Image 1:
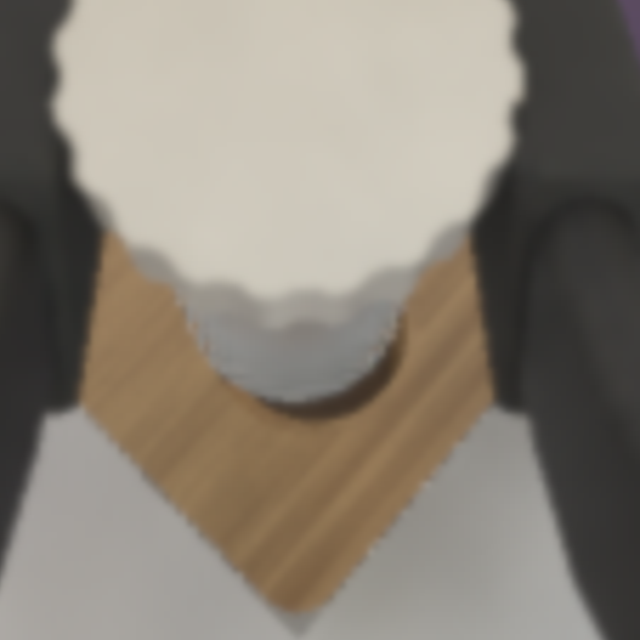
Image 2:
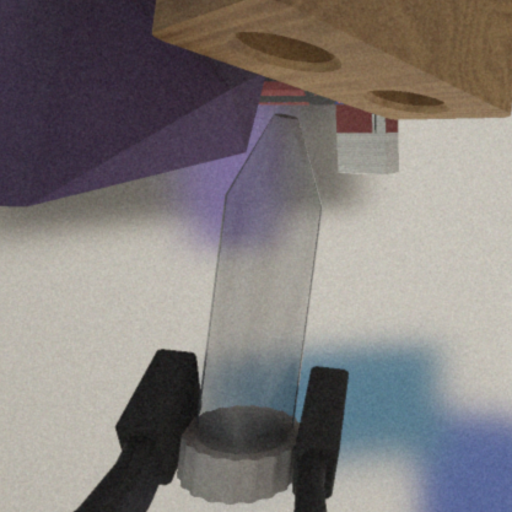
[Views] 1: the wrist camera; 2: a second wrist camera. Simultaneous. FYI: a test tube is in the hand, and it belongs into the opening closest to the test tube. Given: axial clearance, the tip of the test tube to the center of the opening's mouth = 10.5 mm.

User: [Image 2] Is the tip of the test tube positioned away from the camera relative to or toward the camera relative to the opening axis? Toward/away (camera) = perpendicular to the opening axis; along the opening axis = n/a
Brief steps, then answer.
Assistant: Leading end at [286, 116], opening at [285, 54]
Gap along the axis ≈ 10.5 mm
Pushed straight in, it lands at [294, 52]
Its miss has a component of 3.7 px toward the camera
Scale that way ≈ 1.66 px/mm
Offset = 3.7 / 1.66 = 2.2 mm
=> Toward
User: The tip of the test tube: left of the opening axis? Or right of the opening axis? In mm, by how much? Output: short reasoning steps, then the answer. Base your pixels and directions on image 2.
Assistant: Leading end at [286, 116], opening at [285, 54]
Gap along the axis ≈ 10.5 mm
Pushed straight in, it lands at [294, 52]
Its miss has a component of 9.2 px right
Scale that way ≈ 6.31 px/mm
Offset = 9.2 / 6.31 = 1.5 mm
=> Right, 1.5 mm
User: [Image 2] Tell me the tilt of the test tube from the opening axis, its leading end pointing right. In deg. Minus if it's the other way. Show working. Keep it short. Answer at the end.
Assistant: Leading end at [286, 116]
50 mm back along its center line: [247, 413]
If it were straight, that would be at [245, 412]
The difference has a component of 1.9 px right
At about 6.21 px/mm, that's 1.9 / 6.21 = 0.3 mm
Its tail end leans asin(0.3 / 50) = 0° that way
=> 0
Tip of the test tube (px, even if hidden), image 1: [294, 321]
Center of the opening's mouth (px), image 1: [315, 320]
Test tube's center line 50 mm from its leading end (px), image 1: [289, 129]
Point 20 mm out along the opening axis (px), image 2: [269, 172]
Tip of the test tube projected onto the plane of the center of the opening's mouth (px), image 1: [293, 343]
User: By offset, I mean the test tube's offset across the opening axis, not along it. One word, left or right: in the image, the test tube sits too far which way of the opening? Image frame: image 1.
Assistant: left
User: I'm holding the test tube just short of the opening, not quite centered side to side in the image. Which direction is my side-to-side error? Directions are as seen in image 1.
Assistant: Leftward.
